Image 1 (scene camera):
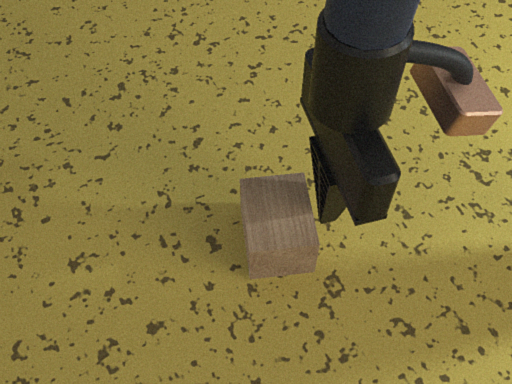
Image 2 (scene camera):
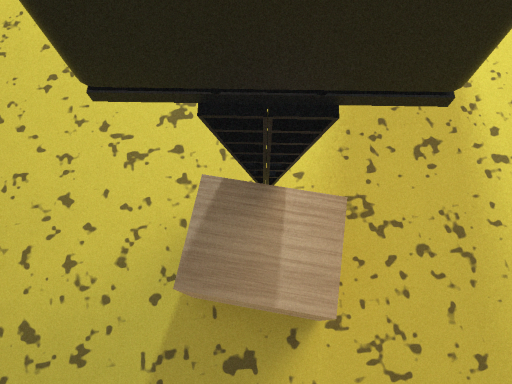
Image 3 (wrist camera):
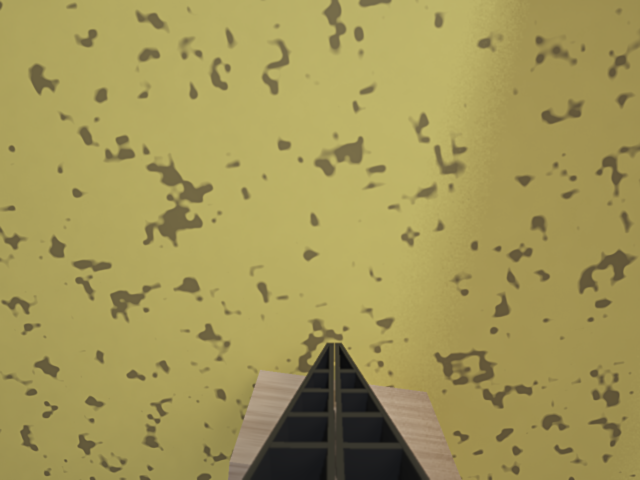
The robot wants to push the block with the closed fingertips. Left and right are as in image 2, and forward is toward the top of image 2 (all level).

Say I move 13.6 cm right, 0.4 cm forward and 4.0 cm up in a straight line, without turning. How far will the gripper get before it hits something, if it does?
All the way
